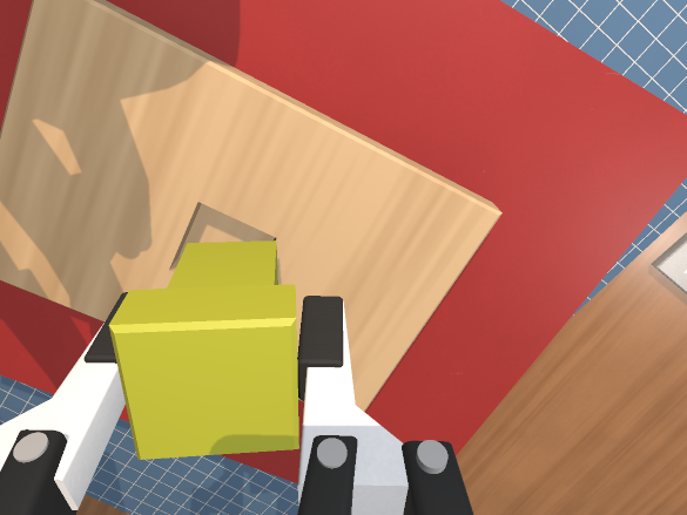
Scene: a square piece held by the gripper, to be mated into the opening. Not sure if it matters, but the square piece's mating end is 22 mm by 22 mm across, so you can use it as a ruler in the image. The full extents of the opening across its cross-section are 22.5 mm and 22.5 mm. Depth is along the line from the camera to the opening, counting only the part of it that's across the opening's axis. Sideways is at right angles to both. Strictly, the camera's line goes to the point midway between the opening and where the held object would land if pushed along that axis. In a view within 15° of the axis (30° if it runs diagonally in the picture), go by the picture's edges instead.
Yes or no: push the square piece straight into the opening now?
No. Swing the square piece's tail end 6° left, pivoting on its tip. Twist it 26° clockwise, as seen from its tail end. Shift the square piece 6 mm left and 1 mm toward the camera. Then push it straight in.
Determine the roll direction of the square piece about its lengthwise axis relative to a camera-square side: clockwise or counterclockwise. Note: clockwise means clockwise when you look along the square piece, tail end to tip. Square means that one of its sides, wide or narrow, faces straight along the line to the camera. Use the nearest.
counterclockwise
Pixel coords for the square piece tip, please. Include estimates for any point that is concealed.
(235, 280)
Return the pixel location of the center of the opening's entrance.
(222, 254)
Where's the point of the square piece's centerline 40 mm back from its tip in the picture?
(213, 389)
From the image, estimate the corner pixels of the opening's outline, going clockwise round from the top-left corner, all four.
(198, 201), (276, 238), (244, 302), (168, 270)
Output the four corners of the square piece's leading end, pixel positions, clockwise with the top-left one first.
(187, 242), (276, 240), (279, 313), (196, 317)
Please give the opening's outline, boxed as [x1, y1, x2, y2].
[168, 201, 276, 302]
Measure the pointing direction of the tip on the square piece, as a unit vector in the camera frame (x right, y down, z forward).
[-0.09, -0.40, 0.91]
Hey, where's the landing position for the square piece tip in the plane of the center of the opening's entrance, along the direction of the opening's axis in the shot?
(241, 266)
